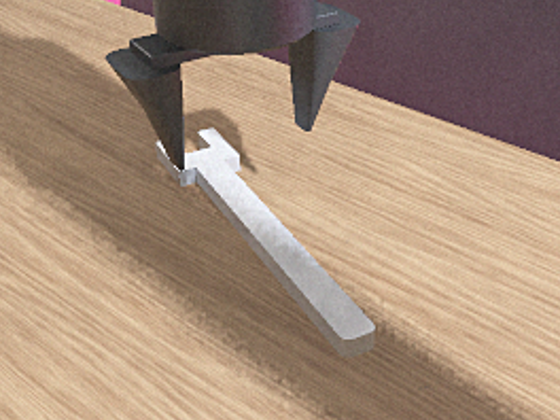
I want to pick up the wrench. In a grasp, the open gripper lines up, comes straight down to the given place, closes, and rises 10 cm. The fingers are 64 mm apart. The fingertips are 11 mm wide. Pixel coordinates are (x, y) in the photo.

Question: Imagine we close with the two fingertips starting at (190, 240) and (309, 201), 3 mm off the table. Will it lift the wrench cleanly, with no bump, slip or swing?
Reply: Yes
